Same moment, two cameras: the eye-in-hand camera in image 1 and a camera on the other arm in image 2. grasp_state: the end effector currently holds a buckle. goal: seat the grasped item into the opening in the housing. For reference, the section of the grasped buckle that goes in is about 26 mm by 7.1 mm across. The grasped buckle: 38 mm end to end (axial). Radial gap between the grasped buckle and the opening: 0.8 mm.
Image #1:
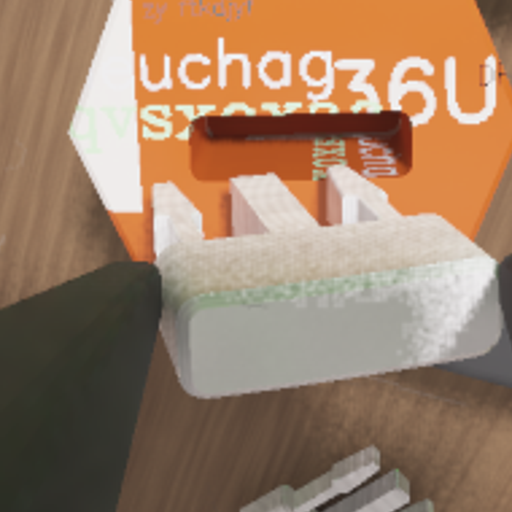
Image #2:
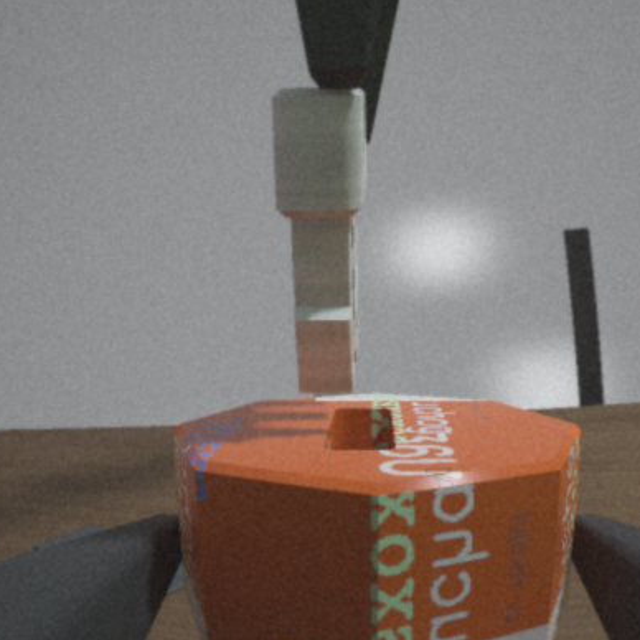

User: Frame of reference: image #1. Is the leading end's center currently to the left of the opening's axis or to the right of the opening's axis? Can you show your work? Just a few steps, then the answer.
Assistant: Leading end at (252, 203), opening at (300, 147)
Gap along the axis ≈ 8.7 mm
Pushed straight in, it lands at (256, 181)
Its miss has a component of 40.1 px left
Scale that way ≈ 8.08 px/mm
Offset = 40.1 / 8.08 = 5.0 mm
Final answer: Left
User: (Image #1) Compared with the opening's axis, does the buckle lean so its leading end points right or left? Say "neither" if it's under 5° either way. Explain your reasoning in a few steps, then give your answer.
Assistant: Leading end at (252, 203)
30 mm back along its center line: (325, 300)
If it were straight, that would be at (234, 304)
The difference has a component of 89.9 px right
At about 10.84 px/mm, that's 89.9 / 10.84 = 8.3 mm
Its back end leans asin(8.3 / 30) = 16° that way, so its leading end points left
Final answer: Left
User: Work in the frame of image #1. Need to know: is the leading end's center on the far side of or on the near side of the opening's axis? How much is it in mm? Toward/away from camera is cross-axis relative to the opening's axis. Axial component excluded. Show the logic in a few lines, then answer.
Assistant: Image #1: leading end at (252, 203), opening at (300, 147)
Image #2: leading end at (331, 358), opening at (361, 426)
Let g be the gap along the axis, d the offset away from image #1's camera, and s the offset to the right in image #1
s ≈ -5.0 mm
In image #1 it looks 6.9 mm out along the axis: 0.27 g + 0.96 d + 0.06 s = 6.9
In image #2 it looks 9.7 mm out along the axis: 0.98 g + 0.03 d - 0.2 s = 9.7
Solving: g = 8.7 mm, d = 5.0 mm
Final answer: Far side, 5.0 mm
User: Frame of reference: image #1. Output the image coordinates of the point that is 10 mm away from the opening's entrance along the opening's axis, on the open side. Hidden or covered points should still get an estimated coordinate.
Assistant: (299, 170)
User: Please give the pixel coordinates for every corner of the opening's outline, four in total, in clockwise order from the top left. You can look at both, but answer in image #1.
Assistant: (187, 115), (412, 110), (412, 177), (191, 182)
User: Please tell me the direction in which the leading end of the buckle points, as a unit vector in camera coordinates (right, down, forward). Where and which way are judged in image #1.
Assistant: [-0.26, -0.11, 0.96]
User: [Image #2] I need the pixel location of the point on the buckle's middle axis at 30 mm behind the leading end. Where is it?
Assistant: (325, 144)
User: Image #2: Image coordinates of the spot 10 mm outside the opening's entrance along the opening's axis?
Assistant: (361, 352)
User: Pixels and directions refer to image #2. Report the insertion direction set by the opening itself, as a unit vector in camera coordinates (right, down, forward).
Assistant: [0.00, 0.99, 0.11]
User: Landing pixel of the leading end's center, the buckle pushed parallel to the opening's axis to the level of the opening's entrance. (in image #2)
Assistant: (332, 418)
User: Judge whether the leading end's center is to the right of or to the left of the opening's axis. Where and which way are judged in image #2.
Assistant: Left
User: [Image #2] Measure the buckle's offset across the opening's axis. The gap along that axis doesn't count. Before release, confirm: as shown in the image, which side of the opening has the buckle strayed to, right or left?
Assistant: Left
